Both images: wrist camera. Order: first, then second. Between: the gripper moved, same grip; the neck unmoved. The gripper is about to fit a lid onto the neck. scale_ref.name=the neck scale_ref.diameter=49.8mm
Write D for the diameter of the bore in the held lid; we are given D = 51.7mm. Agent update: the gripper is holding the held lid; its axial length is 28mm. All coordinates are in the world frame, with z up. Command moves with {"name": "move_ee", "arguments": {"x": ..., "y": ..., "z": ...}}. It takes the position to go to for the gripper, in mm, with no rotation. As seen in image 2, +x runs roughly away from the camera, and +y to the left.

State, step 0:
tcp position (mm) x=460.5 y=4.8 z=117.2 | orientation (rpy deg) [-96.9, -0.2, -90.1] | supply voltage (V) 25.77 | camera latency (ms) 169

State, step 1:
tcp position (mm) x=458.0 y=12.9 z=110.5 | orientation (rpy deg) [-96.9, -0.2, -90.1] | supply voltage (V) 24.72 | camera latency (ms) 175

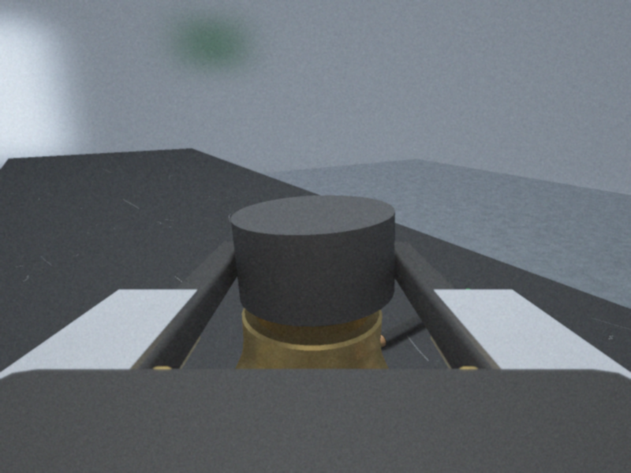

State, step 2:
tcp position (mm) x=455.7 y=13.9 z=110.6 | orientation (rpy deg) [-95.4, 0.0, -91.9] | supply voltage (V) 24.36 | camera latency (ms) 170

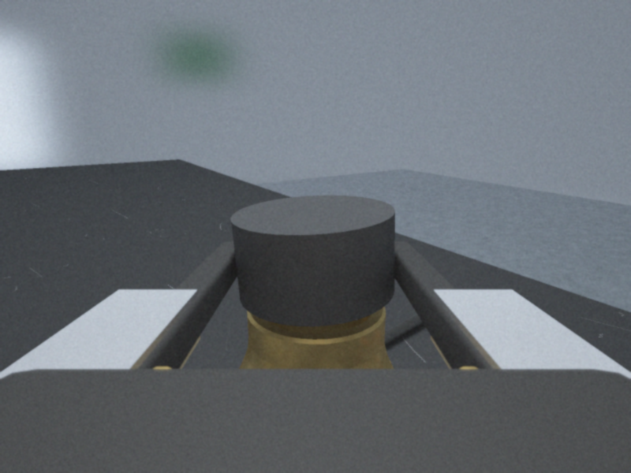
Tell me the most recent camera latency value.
170 ms
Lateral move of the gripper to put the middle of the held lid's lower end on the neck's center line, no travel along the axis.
{"name": "move_ee", "arguments": {"x": 455.6, "y": 14.1, "z": 110.6}}
